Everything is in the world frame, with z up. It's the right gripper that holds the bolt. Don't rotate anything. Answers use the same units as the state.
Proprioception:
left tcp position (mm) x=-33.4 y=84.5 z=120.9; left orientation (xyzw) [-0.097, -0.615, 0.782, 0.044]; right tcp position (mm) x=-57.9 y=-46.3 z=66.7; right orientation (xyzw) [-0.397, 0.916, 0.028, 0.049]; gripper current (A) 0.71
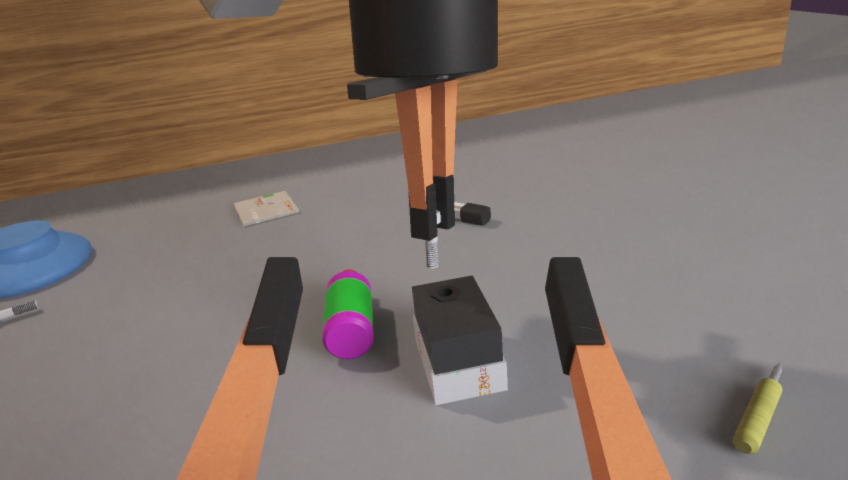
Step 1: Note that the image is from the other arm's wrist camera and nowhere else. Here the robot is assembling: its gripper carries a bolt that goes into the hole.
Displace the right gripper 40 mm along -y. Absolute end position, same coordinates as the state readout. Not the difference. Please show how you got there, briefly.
Now at x=-57.9 y=-46.3 z=66.7
Move by x=0.0 y=-40.0 z=0.0
x: -57.9 + 0.0 = -57.9
y: -46.3 - 40.0 = -86.3
z: 66.7 + 0.0 = 66.7
Answer: x=-57.9 y=-86.3 z=66.7
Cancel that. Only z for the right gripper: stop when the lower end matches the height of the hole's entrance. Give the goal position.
x=-57.9 y=-46.3 z=53.5
